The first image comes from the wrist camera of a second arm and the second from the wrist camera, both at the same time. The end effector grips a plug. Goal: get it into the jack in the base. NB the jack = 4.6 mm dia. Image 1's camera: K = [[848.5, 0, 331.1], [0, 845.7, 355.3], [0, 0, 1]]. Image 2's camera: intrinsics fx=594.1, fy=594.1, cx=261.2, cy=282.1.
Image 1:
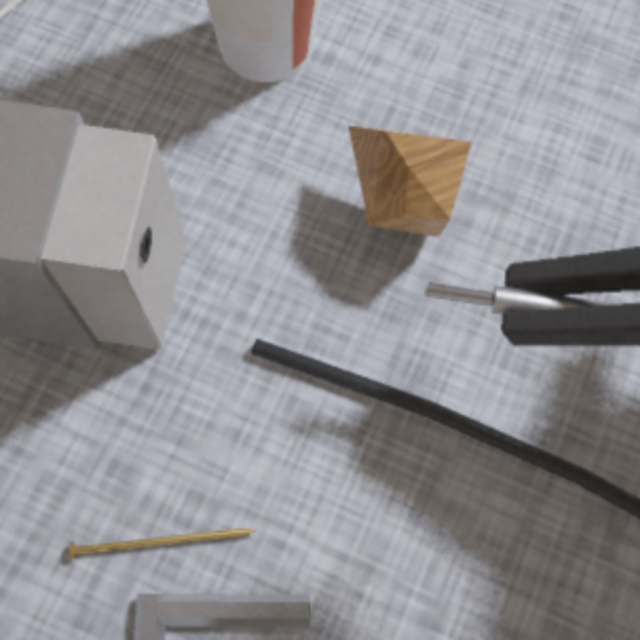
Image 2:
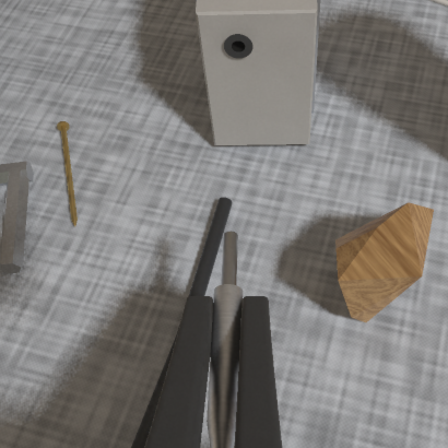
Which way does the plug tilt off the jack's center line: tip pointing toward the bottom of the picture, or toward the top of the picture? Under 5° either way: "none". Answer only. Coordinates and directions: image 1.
none
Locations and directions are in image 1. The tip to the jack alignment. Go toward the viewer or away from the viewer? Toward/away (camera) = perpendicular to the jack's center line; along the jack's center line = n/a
toward
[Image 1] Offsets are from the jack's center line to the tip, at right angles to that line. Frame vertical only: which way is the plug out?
Toward the bottom
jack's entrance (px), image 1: [146, 245]
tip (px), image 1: [425, 289]
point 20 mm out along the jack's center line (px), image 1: [221, 256]
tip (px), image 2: [230, 233]
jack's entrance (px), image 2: [238, 46]
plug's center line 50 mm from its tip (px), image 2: [223, 411]
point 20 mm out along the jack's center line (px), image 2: [236, 88]
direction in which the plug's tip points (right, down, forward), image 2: [0.01, -0.87, 0.50]
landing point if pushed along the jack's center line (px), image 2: [238, 50]
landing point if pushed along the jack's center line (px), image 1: [147, 247]
